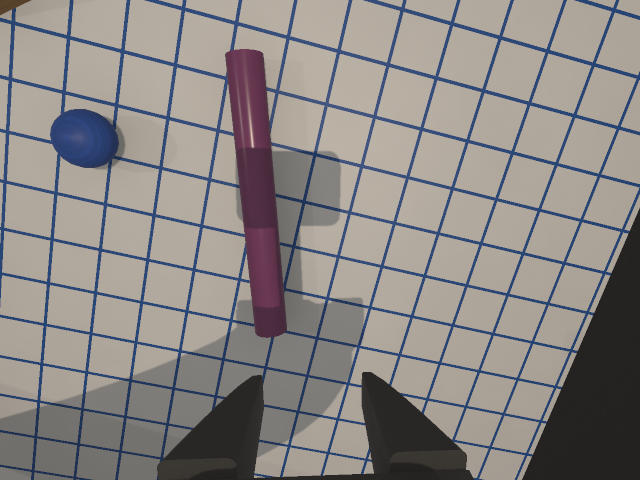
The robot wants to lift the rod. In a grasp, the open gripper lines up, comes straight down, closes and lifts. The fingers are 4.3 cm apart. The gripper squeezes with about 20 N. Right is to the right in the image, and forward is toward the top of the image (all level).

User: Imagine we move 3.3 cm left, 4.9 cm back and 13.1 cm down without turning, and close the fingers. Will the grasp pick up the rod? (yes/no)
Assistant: no

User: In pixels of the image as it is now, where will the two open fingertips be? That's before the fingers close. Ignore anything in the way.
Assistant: [245, 344] and [297, 342]
